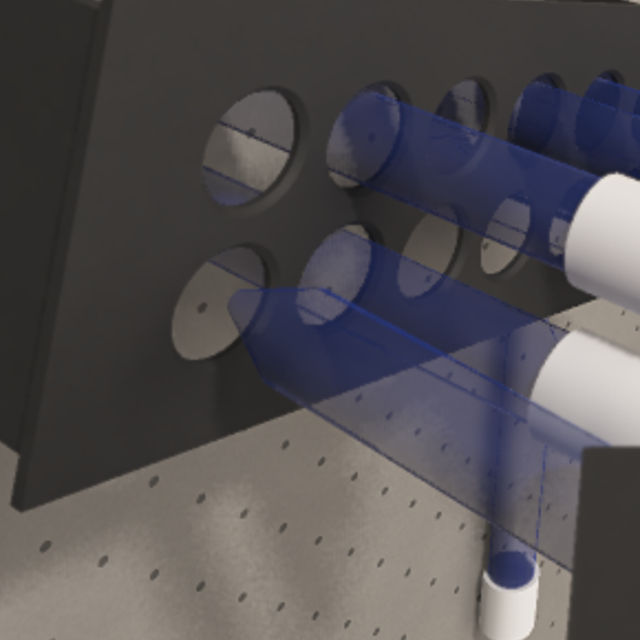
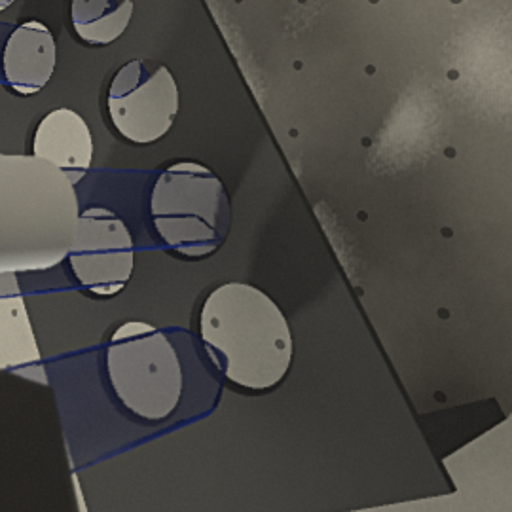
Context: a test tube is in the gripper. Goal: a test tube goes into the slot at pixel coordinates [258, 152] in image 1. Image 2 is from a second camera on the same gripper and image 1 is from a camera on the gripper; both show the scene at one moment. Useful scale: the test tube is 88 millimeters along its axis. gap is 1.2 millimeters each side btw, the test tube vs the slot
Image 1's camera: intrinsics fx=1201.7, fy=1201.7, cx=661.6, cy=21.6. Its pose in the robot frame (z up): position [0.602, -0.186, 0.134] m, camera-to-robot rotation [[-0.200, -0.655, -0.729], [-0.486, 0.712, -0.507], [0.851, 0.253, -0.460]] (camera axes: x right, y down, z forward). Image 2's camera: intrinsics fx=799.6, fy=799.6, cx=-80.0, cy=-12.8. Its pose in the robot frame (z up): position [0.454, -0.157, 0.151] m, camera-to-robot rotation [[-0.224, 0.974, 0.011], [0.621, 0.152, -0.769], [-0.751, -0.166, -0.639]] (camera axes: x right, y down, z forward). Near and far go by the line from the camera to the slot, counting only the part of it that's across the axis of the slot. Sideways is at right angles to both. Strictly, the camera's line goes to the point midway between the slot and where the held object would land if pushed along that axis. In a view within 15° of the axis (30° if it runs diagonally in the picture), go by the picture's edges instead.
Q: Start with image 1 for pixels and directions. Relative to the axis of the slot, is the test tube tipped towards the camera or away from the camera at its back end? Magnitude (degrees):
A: 1 degree towards
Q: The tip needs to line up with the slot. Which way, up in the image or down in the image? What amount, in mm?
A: 15 mm up
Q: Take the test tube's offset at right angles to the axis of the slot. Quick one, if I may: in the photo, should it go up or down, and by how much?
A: Up, 15 mm
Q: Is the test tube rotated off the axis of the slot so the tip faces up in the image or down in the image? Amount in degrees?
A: 2 degrees up
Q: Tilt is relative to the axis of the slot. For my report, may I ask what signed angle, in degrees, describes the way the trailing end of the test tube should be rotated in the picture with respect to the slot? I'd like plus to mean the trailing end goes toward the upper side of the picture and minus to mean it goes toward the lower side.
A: +2°
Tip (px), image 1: [237, 301]
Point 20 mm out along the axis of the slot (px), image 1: [394, 211]
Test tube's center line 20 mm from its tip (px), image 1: [368, 377]
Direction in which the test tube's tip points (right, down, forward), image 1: [-0.83, -0.27, 0.49]
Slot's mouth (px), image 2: [138, 370]
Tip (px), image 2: [219, 360]
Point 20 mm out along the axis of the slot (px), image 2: [52, 391]
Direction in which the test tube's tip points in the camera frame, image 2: [0.73, 0.15, 0.67]
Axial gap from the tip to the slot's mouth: 3 mm
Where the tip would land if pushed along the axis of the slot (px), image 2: [231, 356]
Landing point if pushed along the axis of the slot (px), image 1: [216, 290]
